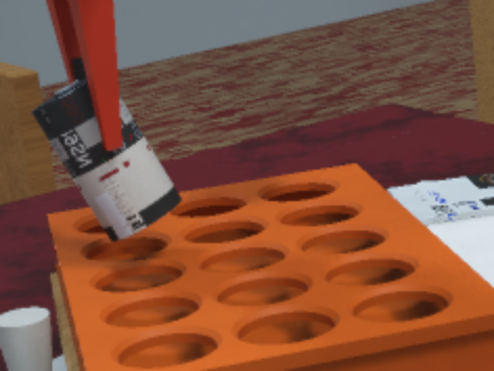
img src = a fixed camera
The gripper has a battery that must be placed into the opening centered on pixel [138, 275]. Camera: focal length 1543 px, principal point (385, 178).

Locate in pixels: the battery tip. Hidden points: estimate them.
(146, 220)
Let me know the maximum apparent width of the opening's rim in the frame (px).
88 px
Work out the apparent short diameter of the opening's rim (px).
27 px
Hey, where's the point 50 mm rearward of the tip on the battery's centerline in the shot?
(81, 114)
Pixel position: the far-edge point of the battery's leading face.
(147, 213)
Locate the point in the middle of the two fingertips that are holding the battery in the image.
(101, 138)
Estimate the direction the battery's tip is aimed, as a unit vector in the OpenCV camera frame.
[0.49, 0.85, 0.20]
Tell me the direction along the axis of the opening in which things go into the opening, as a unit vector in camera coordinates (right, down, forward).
[0.10, 0.96, 0.27]
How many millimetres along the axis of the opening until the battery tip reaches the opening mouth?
15.5 mm
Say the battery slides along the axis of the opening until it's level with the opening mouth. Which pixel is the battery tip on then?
(152, 256)
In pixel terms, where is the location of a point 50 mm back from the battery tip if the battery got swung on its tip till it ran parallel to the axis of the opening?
(129, 100)
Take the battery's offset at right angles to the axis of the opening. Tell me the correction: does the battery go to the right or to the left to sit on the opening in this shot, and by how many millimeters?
To the left, 6.5 millimeters
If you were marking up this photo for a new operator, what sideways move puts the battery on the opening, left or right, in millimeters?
Left, 6.5 mm
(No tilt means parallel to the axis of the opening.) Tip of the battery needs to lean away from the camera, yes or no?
Yes
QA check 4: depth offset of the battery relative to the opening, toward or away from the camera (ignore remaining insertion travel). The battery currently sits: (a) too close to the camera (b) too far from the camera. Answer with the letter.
b
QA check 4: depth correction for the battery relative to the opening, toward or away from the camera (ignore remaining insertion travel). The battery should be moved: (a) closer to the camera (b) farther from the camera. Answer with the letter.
a
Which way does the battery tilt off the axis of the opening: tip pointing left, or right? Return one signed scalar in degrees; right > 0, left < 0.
23
